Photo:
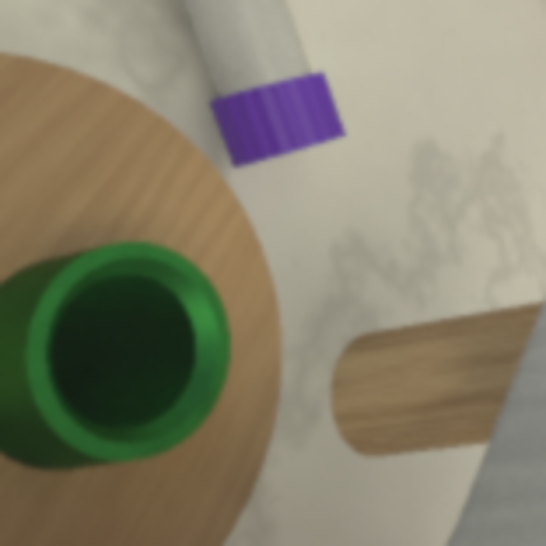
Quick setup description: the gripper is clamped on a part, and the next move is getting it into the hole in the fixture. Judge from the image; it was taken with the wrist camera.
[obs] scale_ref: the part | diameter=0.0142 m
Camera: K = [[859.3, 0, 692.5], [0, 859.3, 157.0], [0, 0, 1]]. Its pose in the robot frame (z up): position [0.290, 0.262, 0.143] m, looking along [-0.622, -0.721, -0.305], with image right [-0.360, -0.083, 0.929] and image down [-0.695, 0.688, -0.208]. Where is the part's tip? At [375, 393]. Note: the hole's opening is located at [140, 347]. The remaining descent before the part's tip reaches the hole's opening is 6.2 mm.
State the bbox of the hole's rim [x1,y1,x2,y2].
[62, 271, 207, 427]

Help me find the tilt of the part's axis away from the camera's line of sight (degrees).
49.0°

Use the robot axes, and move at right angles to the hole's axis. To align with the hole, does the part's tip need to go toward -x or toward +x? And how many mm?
+x, 24.0 mm

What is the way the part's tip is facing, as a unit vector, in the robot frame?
[-0.01, -0.01, -1.00]

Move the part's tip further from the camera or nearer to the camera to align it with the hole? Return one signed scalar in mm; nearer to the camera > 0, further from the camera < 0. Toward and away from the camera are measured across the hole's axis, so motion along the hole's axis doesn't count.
23.9

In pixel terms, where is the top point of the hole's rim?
[136, 271]

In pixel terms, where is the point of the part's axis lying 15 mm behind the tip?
[483, 377]

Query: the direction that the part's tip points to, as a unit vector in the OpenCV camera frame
[-0.92, 0.21, 0.32]

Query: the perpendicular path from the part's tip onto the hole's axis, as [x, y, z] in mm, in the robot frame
[24.0, 8.4, 0.0]

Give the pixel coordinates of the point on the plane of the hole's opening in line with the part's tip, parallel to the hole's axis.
[332, 399]

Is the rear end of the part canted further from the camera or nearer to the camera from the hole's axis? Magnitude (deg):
Nearer, 1.1°

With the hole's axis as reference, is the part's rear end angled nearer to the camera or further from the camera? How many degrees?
Nearer, 1.1°

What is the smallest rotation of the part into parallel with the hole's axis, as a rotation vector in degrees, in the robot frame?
[1, -1, 0]

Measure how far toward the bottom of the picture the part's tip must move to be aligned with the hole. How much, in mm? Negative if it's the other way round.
-8.7

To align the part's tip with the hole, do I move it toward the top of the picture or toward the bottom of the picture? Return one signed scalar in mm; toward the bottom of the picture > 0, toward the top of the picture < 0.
-8.7

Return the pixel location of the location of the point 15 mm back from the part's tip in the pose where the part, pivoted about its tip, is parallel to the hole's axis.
[484, 376]

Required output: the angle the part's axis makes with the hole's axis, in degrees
1.1°
